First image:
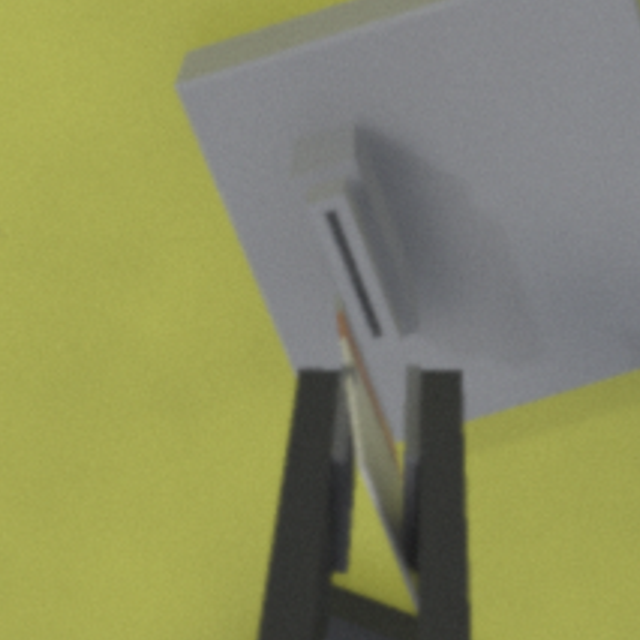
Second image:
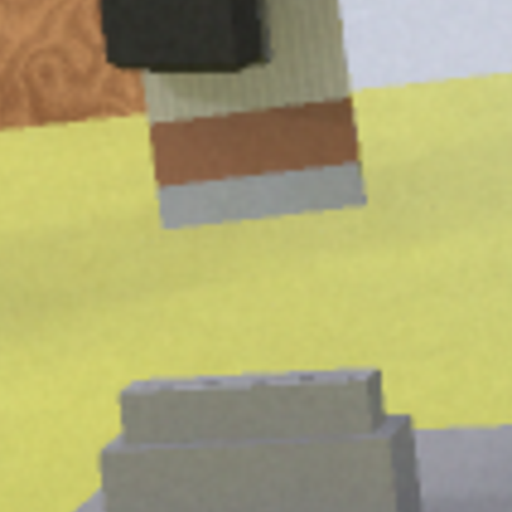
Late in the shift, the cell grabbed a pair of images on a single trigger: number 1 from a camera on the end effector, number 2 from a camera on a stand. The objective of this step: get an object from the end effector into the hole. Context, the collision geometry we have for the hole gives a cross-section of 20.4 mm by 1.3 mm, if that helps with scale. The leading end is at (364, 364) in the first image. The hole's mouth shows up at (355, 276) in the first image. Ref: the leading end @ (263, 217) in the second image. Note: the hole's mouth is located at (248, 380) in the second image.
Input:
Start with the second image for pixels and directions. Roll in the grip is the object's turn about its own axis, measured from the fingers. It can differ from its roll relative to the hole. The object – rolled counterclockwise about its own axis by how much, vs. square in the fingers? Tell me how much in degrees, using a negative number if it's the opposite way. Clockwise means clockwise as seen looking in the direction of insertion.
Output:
19
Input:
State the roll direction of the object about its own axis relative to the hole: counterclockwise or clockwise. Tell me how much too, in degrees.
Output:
0 degrees
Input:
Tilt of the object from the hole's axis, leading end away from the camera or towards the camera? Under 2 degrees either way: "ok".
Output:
towards
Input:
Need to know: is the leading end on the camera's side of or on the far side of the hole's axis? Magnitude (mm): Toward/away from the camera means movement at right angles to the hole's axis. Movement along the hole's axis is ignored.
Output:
camera's side, 0.8 mm
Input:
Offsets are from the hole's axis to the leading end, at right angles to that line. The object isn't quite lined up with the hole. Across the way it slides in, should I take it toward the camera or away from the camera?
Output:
away
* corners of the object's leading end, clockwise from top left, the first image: (333, 297), (340, 294), (393, 430), (386, 432)
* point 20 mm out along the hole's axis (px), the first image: (353, 367)
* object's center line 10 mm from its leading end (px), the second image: (249, 110)
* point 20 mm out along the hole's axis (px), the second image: (223, 169)
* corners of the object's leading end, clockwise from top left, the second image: (162, 230), (165, 229), (367, 205), (364, 205)
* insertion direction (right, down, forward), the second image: [0.12, 0.99, 0.06]
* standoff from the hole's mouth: 15.1 mm
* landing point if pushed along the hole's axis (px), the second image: (282, 377)
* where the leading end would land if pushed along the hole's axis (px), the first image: (364, 296)
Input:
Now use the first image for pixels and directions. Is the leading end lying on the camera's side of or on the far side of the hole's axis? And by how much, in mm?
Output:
far side, 3.0 mm
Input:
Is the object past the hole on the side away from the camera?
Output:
Yes
